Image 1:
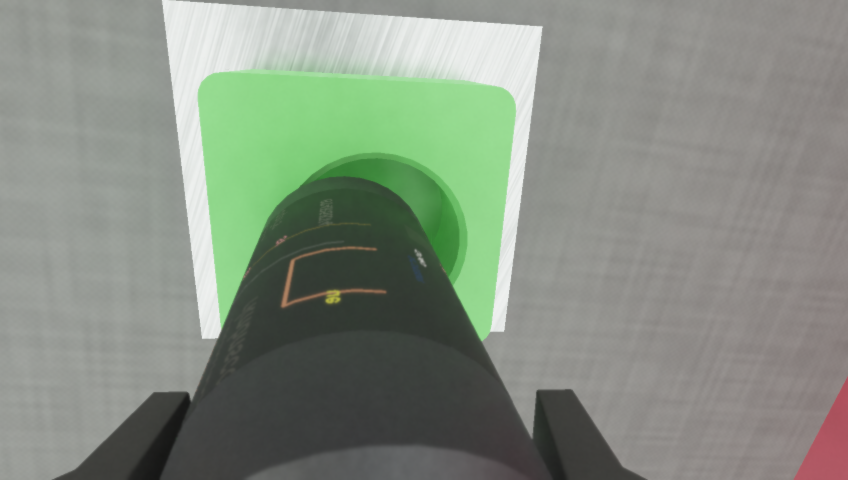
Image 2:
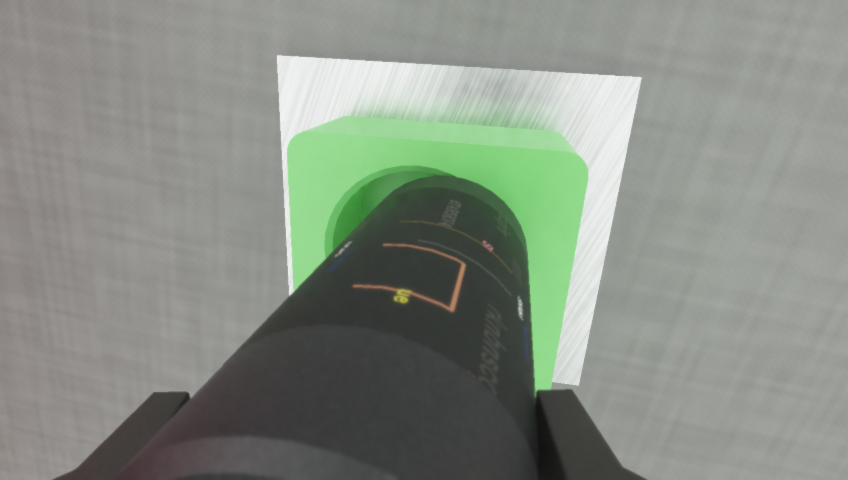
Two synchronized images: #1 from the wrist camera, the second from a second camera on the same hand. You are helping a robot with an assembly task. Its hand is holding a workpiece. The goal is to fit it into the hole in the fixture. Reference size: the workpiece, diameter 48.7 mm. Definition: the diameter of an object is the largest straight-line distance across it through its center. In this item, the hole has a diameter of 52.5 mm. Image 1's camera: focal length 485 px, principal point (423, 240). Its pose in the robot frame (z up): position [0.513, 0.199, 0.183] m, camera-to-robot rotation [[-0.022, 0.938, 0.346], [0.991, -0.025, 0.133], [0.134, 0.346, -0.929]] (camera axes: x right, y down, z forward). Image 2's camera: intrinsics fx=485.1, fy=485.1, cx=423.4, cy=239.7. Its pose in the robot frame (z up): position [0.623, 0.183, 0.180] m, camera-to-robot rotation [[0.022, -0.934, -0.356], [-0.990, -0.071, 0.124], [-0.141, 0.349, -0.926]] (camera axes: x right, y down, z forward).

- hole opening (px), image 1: (375, 246)
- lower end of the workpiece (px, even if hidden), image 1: (344, 254)
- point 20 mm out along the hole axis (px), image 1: (378, 273)
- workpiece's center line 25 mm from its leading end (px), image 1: (346, 292)
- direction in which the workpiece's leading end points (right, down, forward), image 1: [-0.17, -0.35, 0.92]
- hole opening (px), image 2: (413, 257)
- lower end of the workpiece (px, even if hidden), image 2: (444, 254)
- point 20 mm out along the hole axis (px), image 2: (401, 285)
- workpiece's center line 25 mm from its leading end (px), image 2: (430, 291)
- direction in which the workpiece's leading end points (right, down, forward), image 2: [0.18, -0.34, 0.92]
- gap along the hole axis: 0.1 cm
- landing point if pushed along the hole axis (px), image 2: (444, 253)
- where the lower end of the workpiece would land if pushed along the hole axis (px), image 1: (344, 253)

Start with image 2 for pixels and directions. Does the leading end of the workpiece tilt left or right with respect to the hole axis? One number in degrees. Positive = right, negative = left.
2

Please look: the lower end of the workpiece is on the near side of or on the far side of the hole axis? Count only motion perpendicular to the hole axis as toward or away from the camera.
near side

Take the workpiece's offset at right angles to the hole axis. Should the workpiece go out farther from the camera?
Yes

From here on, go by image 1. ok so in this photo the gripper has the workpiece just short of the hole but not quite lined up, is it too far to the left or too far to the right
too far to the left

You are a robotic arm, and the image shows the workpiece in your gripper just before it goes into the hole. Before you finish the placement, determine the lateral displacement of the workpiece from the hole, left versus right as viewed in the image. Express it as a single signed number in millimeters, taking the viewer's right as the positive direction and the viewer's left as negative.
-9 mm
